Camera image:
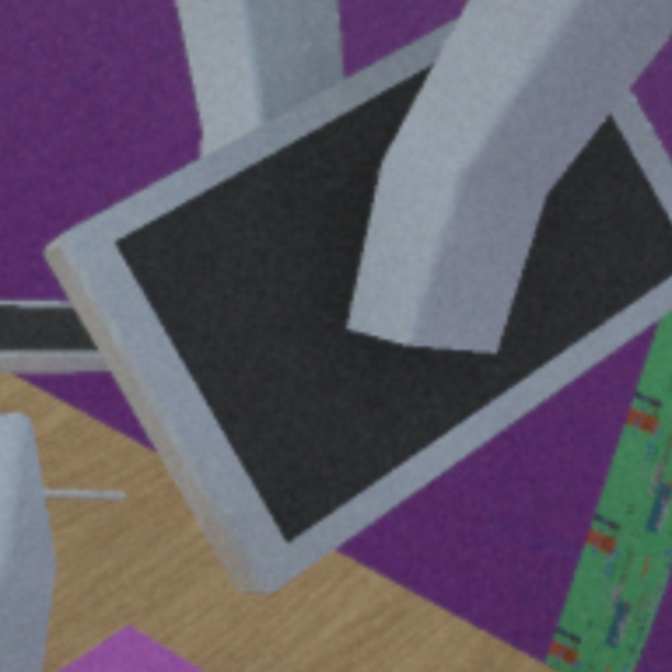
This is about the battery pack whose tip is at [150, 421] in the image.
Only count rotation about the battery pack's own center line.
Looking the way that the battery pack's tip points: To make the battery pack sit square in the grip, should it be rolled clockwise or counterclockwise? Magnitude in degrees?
counterclockwise, 29.0 degrees
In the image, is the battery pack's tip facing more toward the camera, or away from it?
toward
